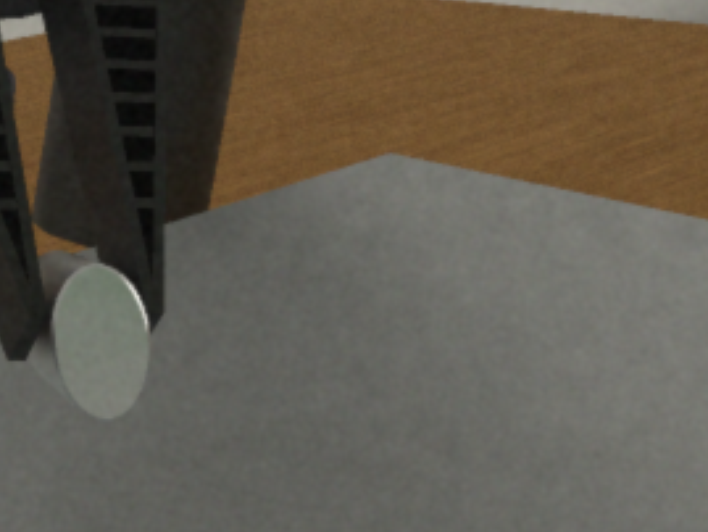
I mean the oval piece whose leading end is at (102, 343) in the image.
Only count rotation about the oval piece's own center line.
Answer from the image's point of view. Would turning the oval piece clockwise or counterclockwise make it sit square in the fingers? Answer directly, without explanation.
Clockwise

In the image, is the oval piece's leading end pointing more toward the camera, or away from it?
Toward
